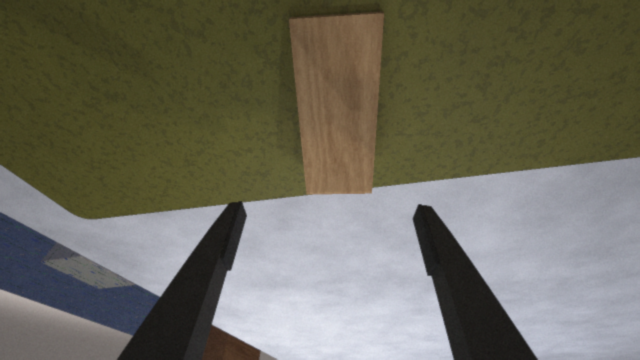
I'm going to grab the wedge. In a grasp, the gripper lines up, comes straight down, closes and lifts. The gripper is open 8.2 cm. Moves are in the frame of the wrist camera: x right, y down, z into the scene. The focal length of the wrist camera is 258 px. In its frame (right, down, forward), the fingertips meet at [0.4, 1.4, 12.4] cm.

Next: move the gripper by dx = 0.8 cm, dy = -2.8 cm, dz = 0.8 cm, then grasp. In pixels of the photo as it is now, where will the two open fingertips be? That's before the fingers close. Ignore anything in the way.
[263, 152] and [424, 154]

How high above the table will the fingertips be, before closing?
2.5 cm

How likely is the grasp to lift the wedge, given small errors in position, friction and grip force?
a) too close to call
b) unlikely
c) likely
b

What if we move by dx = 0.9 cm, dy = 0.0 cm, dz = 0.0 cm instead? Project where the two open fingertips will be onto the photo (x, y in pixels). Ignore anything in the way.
[263, 208] and [433, 211]
